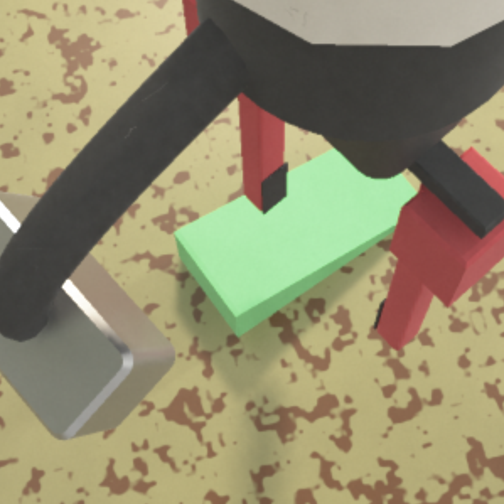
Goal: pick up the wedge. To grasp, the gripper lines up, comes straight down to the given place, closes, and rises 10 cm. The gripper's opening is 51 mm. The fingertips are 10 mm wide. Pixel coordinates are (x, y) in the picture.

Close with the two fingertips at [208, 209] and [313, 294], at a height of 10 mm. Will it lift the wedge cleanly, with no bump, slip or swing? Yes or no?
Yes
